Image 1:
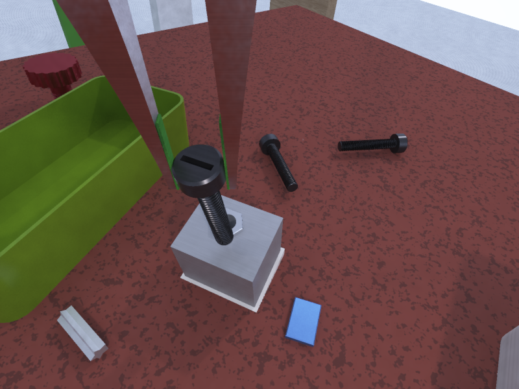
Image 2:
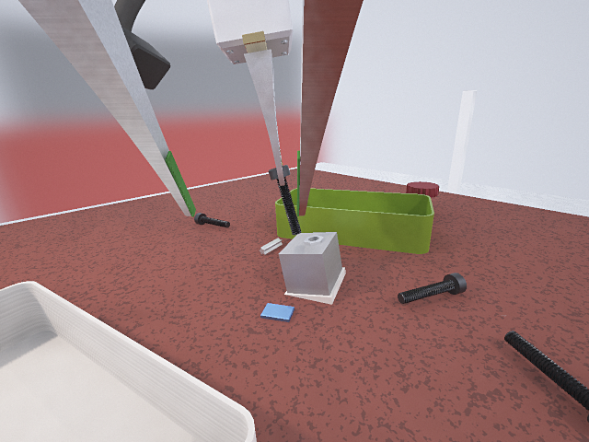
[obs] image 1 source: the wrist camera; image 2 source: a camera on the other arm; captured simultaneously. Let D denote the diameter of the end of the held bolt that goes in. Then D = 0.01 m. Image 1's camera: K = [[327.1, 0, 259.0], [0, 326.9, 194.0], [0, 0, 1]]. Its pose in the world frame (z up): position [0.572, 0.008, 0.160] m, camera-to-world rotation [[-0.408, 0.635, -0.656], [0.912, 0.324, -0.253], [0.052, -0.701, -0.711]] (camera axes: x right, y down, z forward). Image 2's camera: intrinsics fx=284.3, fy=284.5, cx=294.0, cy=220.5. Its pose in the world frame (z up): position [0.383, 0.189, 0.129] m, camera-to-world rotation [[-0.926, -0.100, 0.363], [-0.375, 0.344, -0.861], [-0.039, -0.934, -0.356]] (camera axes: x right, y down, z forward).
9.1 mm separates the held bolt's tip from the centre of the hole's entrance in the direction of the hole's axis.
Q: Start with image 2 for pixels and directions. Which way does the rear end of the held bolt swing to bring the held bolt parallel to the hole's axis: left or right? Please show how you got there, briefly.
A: Leading end at x=296, y=233
30 mm back along its center line: x=288, y=204
If it were straight, that would be at x=291, y=203
The difference has a component of 2.6 px left
At about 1.06 px/mm, that's 2.6 / 1.06 = 2.5 mm
Its rear end leans asin(2.5 / 30) = 5° that way, so its leading end points right
Answer: Right
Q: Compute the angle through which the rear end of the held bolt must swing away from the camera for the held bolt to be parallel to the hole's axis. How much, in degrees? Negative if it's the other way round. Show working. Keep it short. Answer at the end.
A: If it were straight, the held bolt would be seen about 70° from end-on
It's seen about 73° from end-on
Its rear end leans 73 - 70 = 3° farther from the camera, so its leading end points closer to the camera
Answer: -3
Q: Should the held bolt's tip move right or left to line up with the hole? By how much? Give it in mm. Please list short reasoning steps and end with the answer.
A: Leading end at x=296, y=233, hole at x=313, y=238
Gap along the axis ≈ 9.1 mm
Pushed straight in, it lands at x=298, y=241
Its miss has a component of 15.3 px left
Scale that way ≈ 1.02 px/mm
Offset = 15.3 / 1.02 = 15.0 mm
Answer: Right, 15.0 mm
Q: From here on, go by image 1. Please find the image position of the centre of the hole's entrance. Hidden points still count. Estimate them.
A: x=226, y=222
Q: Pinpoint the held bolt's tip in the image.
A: x=224, y=237
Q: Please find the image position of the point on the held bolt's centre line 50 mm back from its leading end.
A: x=205, y=186
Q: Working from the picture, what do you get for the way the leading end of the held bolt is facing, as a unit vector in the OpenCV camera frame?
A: [0.06, 0.52, 0.85]
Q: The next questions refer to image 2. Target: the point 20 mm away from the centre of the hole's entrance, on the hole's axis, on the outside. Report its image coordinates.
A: x=310, y=219
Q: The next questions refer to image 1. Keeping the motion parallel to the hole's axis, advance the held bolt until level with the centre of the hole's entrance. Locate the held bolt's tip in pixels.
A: x=226, y=245
